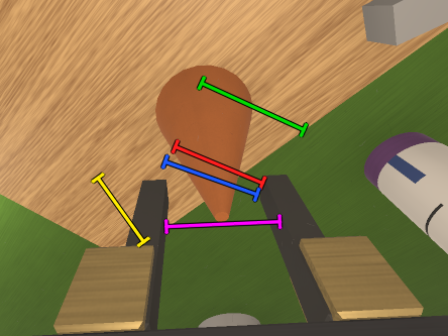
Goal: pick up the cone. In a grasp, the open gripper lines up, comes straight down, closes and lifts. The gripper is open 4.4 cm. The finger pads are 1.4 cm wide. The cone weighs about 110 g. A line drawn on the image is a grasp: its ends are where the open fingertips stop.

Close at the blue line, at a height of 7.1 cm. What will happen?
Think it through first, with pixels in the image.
Open fingertips: (165, 161) and (256, 194)
Way in: clear.
The fingers overlap it by 1.8 cm from their tips.
Width at the pads: 1.6 cm
Once gripped, the pads press on it about 20° from head-on.
Weight: about 110 g
Center of mass: (206, 130), 0.1 cm horizontally from the middle of where it's gripped
The pads can hold that.
Answer: It's held firmly, and lifts cleanly.
